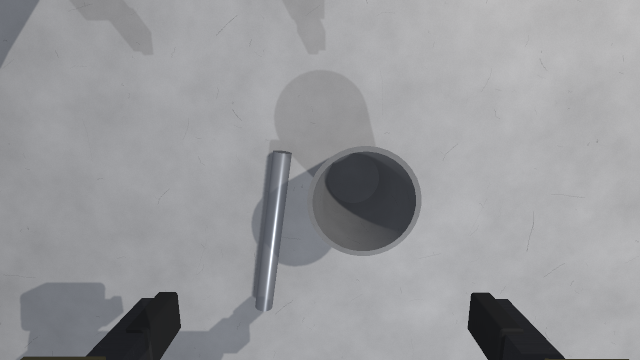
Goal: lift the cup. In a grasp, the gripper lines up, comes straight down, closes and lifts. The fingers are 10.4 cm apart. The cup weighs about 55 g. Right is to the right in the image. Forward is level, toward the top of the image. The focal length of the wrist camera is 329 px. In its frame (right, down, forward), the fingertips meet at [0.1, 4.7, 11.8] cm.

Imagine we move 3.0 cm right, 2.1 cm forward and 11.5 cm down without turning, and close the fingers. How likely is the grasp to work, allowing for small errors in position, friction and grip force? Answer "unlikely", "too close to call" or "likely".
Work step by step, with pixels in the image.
Open fingertips: [291, 183] and [443, 183]
Their height above the table: 6.5 cm
Way in: clear.
The fingers overlap it by 1.6 cm from their tips.
Width at the pads: 7.2 cm
Once gripped, the pads press on it head-on.
Weight: about 55 g
Center of mass: [357, 187], 1.0 cm horizontally from the middle of where it's gripped
The pads can hold that.
Answer: likely
